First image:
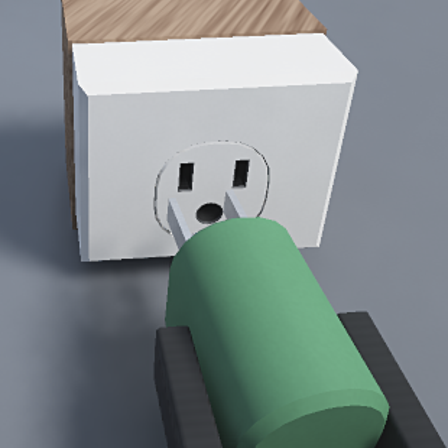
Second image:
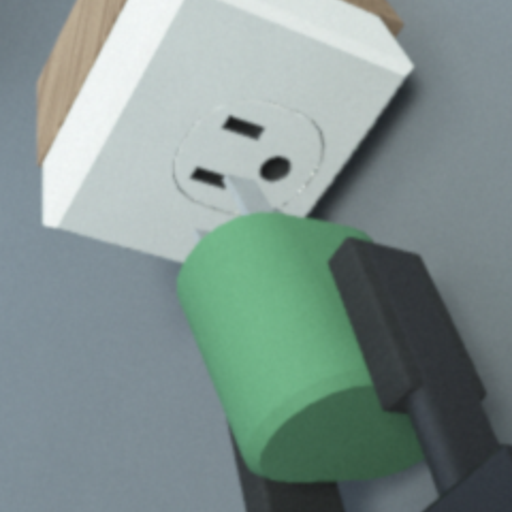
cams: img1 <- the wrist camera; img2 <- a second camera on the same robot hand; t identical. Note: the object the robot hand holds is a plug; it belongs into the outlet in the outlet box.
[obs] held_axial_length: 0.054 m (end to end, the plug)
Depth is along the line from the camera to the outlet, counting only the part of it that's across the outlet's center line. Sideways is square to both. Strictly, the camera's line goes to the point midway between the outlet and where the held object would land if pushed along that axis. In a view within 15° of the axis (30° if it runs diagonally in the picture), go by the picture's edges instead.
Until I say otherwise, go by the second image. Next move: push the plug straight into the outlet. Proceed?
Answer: No. Swing the plug's back end 8° left, pivoting on its leading end. Move the plug 3.7 mm right and 4.0 mm closer to the camera. Then slide it straight in.
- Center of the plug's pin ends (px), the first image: (196, 220)
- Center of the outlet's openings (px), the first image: (211, 193)
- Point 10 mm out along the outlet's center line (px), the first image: (222, 222)
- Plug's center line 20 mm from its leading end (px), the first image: (229, 293)
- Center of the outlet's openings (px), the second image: (250, 161)
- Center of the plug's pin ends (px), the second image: (245, 211)
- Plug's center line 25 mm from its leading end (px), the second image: (297, 302)
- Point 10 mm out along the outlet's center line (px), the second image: (261, 194)
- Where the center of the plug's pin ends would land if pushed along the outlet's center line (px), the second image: (236, 181)
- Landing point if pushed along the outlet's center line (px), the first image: (188, 195)
